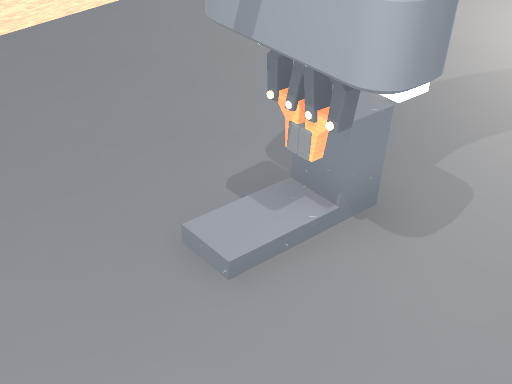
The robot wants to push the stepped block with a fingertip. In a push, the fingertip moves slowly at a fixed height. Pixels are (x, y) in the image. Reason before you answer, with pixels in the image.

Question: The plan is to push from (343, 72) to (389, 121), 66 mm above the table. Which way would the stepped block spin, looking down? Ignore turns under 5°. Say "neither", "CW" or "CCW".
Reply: Center of mass: (316, 172)
Looking along the push, its line passes 37 mm left of the center of mass.
Pushing on the left turns it clockwise.
Answer: CW
